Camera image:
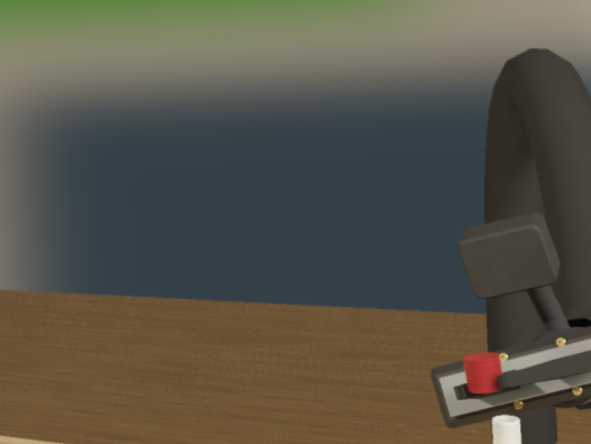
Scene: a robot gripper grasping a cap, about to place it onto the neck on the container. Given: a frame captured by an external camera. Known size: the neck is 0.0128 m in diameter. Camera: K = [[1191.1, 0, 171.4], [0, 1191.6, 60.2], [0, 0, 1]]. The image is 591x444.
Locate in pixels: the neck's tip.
[505, 419]

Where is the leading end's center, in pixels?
[486, 389]

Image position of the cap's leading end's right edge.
[504, 387]

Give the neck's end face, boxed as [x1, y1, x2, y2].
[492, 415, 519, 423]

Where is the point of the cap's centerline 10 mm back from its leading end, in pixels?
[483, 368]

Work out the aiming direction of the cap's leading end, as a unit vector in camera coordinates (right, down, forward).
[0.14, 0.99, -0.07]

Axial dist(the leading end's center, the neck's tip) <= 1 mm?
No

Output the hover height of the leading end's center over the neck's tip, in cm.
1.2

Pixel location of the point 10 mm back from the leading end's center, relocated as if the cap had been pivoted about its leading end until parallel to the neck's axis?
[485, 368]

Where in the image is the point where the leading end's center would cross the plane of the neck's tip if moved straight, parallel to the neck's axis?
[487, 413]

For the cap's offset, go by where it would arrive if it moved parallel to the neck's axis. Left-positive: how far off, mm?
8 mm

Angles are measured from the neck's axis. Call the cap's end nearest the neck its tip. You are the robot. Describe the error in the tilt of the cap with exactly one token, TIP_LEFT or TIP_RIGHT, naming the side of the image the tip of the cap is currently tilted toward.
TIP_RIGHT

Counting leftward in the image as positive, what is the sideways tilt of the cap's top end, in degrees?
6°

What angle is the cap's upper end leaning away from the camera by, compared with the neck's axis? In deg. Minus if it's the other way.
2

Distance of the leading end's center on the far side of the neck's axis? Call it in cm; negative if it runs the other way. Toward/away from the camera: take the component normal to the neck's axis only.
0.9

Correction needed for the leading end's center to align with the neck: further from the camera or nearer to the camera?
Nearer
